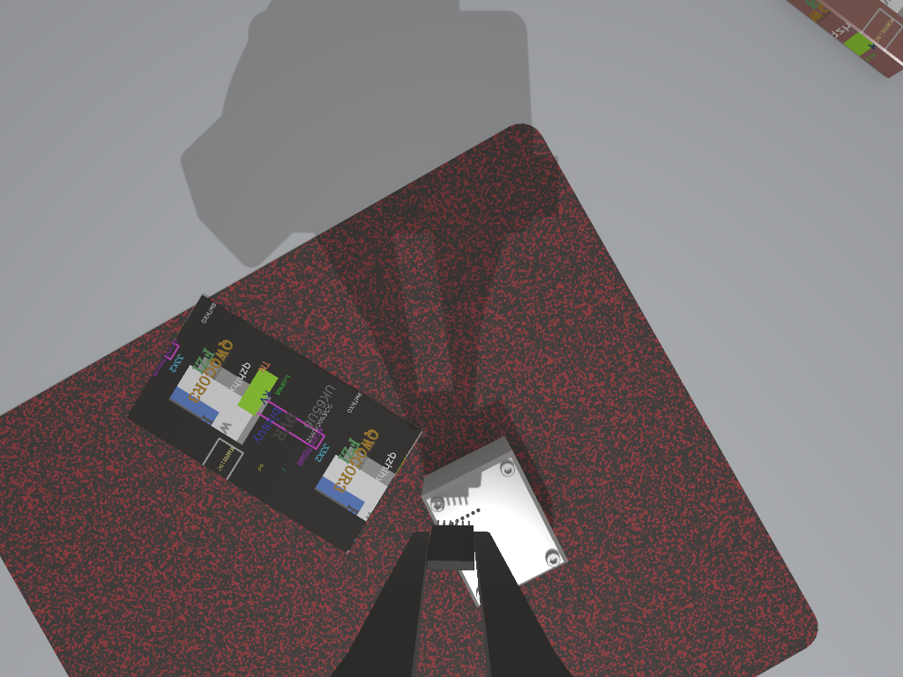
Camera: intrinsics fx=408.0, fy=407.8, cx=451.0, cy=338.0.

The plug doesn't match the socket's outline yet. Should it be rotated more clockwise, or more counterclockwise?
It should be rotated more counterclockwise.

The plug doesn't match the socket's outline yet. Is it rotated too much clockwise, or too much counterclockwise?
It's rotated too much clockwise.

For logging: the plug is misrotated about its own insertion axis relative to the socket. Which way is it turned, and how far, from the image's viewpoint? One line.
clockwise 27 degrees

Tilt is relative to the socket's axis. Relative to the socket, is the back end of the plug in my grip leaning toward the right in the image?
No

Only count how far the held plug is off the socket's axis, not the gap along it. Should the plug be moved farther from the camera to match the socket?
Yes

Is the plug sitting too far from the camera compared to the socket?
No

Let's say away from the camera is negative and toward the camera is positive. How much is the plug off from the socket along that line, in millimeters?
+1.2 mm

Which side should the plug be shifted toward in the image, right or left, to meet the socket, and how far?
Right, 4.9 mm

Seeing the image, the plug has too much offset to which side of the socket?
The left

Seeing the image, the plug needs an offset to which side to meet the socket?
The right
